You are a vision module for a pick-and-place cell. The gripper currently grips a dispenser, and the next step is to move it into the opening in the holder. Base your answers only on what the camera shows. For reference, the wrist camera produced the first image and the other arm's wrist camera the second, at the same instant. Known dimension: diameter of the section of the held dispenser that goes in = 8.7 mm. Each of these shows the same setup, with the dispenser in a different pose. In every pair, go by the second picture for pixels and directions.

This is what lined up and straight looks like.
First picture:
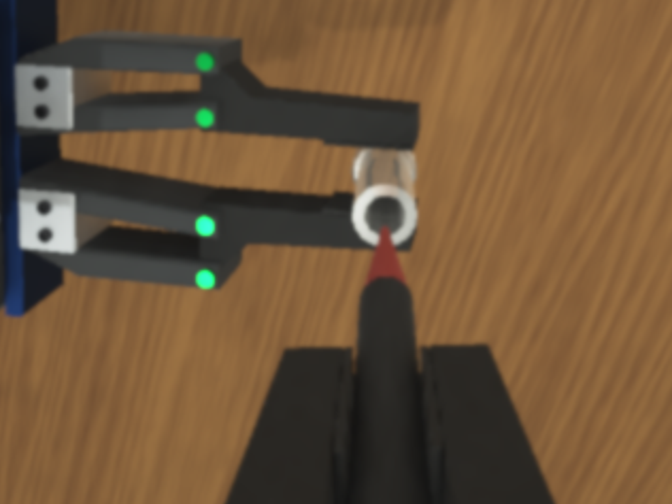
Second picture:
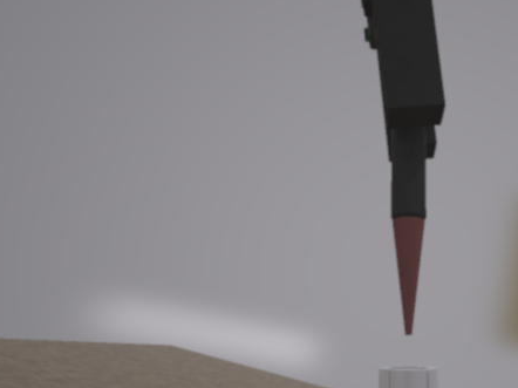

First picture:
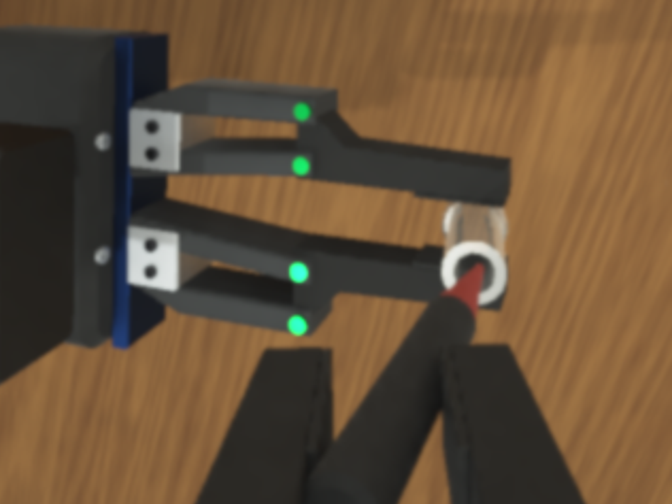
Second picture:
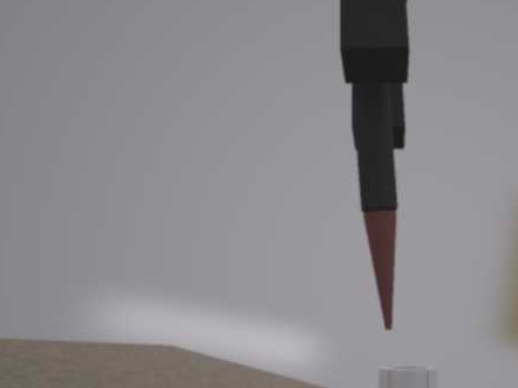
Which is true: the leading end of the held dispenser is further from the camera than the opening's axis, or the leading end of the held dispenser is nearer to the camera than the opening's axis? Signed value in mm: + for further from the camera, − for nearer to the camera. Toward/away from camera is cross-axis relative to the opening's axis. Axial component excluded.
1
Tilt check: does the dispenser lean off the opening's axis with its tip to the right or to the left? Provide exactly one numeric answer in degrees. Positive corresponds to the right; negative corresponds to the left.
4.5
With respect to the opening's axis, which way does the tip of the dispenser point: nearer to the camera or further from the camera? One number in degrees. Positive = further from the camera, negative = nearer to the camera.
10.1
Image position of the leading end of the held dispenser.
[388, 329]

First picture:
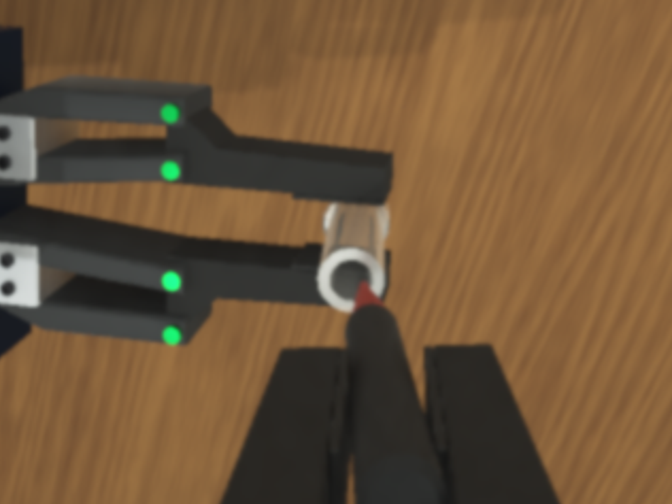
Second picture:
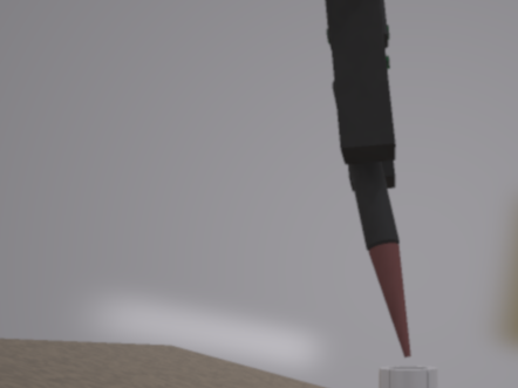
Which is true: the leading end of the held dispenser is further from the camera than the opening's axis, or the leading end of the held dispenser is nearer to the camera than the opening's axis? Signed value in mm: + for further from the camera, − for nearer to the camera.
3
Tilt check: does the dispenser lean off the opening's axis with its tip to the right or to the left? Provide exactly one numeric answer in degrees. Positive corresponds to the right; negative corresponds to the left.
12.9
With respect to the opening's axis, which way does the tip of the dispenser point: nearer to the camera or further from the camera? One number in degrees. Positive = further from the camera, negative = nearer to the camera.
-3.8
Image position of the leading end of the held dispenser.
[407, 357]

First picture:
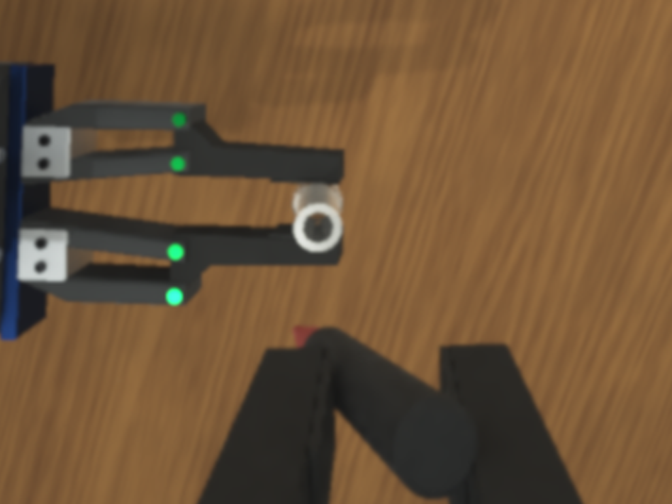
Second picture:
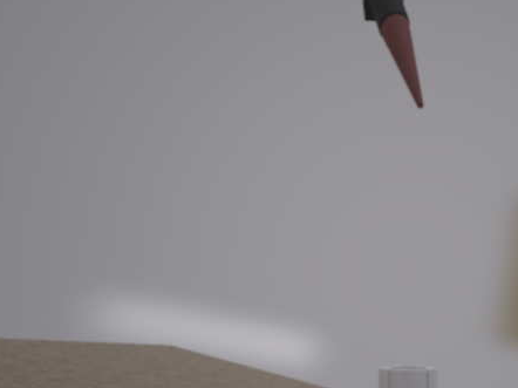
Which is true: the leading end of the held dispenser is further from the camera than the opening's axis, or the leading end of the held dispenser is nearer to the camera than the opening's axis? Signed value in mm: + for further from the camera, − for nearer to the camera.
-5
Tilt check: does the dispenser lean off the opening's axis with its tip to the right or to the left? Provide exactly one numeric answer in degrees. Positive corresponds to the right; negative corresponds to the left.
14.1
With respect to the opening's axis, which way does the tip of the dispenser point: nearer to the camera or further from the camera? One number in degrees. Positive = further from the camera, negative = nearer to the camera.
-11.1
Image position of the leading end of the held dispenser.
[420, 106]
